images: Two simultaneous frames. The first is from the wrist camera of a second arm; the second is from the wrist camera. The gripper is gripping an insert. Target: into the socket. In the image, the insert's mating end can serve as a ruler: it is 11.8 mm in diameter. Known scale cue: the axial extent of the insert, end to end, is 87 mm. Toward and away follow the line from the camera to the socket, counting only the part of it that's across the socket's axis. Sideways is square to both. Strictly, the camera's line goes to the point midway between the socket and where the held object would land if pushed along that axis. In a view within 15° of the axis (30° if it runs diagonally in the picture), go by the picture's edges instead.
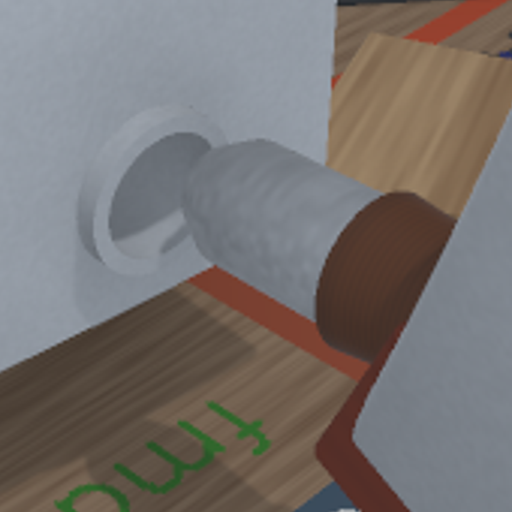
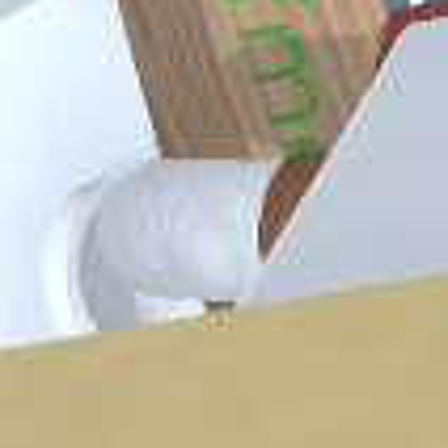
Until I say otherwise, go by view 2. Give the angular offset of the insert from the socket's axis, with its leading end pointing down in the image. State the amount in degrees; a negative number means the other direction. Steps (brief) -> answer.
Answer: Leading end at (126, 227)
10 mm back along its center line: (217, 230)
If it were straight, that would be at (223, 224)
The difference has a component of 6.3 px down in the image
At about 12.0 px/mm, that's 6.3 / 12.0 = 0.5 mm
Its tail end leans asin(0.5 / 10) = 3° that way, so its leading end points up in the image
=> -3

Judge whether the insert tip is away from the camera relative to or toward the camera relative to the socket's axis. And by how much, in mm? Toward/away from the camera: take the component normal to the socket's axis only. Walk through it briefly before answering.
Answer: View 2: leading end at (126, 227), socket at (121, 270)
View 1: leading end at (215, 188), socket at (164, 196)
Let g be the gap along the axis, d the offset away from view 2's camera, and s the offset downward in view 2
s ≈ -3.8 mm
In view 2 it looks 0.5 mm out along the axis: 0.8 g + 0.6 d + 0.01 s = 0.5
In view 1 it looks -3.1 mm across the axis (down is positive): 0.93 d + 0.37 s = -3.1
Solving: g = 2.0 mm, d = -1.8 mm
=> toward, 1.8 mm

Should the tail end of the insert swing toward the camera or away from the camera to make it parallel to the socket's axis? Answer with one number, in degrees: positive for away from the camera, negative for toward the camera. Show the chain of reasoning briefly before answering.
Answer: If it were straight, the insert would be seen about 53° from end-on
It's seen about 49° from end-on
Its tail end leans 53 - 49 = 4° toward the camera, so its leading end points away from the camera
=> +4

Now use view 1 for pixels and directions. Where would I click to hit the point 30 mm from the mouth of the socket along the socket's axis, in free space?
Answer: (418, 365)

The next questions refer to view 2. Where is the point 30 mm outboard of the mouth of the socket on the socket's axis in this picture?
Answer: (426, 265)

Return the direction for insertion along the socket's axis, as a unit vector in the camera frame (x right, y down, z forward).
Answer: [-0.91, 0.02, 0.42]

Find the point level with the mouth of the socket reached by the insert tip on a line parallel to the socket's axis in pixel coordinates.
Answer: (107, 227)

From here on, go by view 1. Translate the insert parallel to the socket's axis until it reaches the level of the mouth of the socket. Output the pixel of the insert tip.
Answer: (200, 178)
